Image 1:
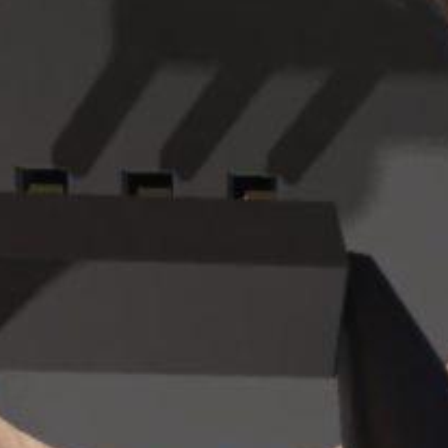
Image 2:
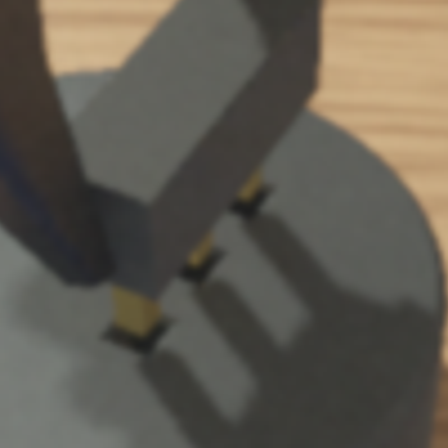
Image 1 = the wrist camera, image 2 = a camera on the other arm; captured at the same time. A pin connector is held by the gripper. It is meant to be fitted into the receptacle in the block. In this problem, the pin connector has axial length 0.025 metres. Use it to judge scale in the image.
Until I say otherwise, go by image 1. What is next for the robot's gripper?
It's lined up and straight, so guide it straight in.
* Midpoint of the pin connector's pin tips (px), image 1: (154, 202)
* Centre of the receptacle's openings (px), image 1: (150, 195)
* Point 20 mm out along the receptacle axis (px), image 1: (144, 283)
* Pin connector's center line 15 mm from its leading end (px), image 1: (150, 268)
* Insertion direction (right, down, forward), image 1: [-0.02, -0.54, 0.84]
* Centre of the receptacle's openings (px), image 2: (192, 260)
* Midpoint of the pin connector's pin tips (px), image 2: (191, 249)
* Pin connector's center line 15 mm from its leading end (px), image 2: (187, 146)
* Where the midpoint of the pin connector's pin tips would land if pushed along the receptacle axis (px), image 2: (191, 264)
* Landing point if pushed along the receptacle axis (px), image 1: (154, 193)
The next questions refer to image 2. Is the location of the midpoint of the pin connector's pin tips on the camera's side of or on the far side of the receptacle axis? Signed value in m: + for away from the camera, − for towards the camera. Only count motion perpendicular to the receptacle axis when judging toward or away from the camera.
-0.0006
